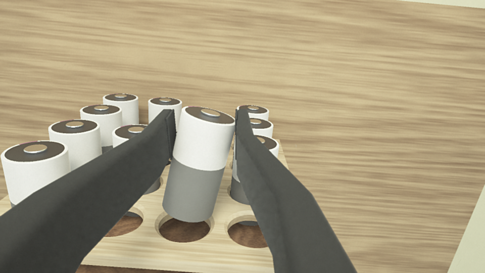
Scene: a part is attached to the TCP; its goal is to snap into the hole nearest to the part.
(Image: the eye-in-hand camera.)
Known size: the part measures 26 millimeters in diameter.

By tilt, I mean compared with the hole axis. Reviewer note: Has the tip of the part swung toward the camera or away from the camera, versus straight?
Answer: The tip has swung 2° toward the camera.
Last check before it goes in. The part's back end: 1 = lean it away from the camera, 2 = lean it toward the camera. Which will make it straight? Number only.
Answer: 2
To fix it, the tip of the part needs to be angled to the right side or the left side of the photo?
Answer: It needs to be angled to the right side.
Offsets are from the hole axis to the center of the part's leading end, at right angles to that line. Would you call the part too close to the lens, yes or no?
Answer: No
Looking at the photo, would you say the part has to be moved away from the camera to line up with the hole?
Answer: No
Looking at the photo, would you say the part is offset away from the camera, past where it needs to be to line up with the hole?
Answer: Yes
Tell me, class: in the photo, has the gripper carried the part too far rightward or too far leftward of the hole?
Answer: It has carried it too far rightward.
